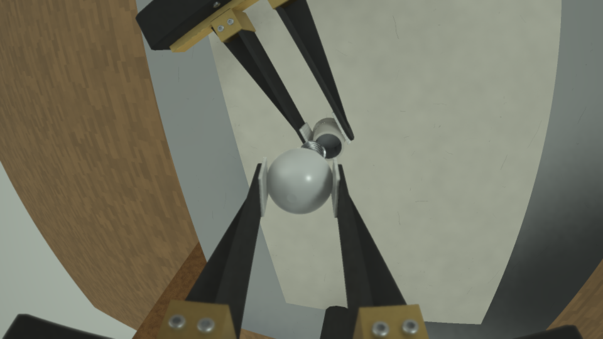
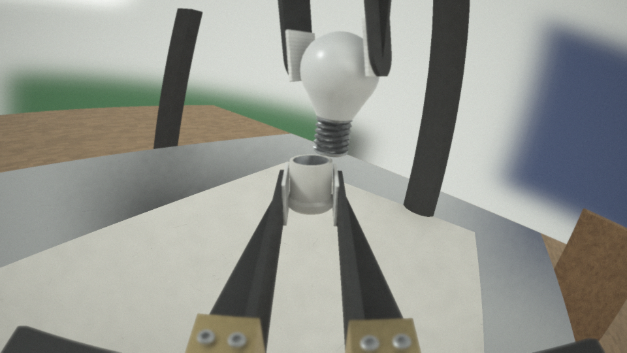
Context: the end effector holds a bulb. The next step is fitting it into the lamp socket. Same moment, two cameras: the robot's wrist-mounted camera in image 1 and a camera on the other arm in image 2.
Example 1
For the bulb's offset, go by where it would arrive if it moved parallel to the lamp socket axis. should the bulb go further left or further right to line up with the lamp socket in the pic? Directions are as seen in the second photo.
further left
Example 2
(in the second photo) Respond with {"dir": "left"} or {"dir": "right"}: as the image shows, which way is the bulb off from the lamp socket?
{"dir": "right"}
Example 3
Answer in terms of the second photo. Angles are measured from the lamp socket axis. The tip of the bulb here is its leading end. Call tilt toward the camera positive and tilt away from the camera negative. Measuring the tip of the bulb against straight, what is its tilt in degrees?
-3.4°
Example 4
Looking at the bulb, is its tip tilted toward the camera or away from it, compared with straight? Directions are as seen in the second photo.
away
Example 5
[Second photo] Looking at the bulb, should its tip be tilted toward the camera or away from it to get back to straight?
toward
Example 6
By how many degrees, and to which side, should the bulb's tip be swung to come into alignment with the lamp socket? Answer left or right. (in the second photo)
5.2 degrees, right
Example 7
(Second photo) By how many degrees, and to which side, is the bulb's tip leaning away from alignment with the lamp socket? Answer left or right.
5.2 degrees, left
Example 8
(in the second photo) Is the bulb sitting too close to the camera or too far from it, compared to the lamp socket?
Too close
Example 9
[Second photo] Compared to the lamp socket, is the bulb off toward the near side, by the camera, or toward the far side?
Toward the near side, 2.4 mm.
